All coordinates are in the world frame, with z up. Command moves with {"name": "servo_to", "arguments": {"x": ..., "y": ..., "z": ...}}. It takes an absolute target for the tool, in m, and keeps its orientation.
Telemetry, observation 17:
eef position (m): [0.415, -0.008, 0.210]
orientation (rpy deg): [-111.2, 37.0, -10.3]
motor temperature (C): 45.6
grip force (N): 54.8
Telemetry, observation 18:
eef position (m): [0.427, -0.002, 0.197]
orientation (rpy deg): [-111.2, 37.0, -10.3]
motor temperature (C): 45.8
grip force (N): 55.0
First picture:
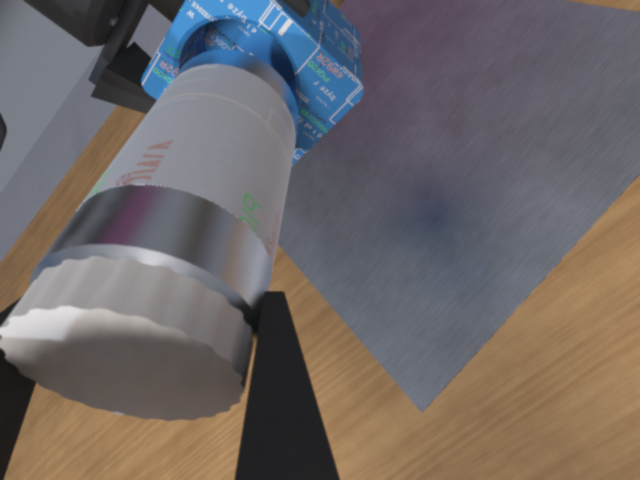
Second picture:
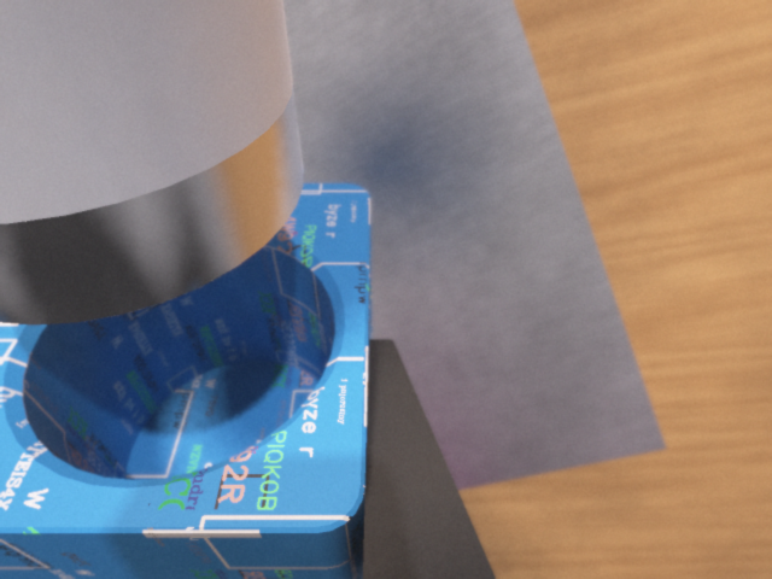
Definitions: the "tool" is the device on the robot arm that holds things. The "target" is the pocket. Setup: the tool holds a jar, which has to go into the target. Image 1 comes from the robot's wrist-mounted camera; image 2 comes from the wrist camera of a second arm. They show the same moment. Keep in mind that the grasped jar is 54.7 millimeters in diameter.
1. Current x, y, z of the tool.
[0.427, -0.002, 0.197]
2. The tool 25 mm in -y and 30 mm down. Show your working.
Now at [0.427, -0.002, 0.197]
Move by [0.000, -0.025, -0.030]
x: 0.427 + 0.000 = 0.427
y: -0.002 - 0.025 = -0.027
z: 0.197 - 0.030 = 0.167
Final answer: {"name": "servo_to", "arguments": {"x": 0.427, "y": -0.027, "z": 0.167}}
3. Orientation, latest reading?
[-111.2, 37.0, -10.3]
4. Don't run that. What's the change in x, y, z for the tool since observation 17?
[0.012, 0.006, -0.013]
